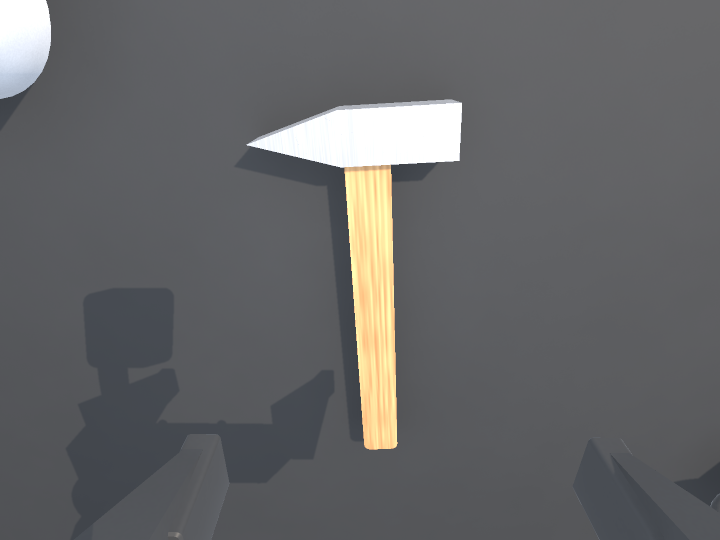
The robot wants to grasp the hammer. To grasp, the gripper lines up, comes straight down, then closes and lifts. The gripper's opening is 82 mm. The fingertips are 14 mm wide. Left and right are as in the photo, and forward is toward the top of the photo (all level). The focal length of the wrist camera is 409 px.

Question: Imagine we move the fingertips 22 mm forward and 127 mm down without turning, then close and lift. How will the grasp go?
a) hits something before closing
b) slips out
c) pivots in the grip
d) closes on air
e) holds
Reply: e

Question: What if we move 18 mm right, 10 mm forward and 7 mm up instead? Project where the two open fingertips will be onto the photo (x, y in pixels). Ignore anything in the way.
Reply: (296, 455) and (694, 459)
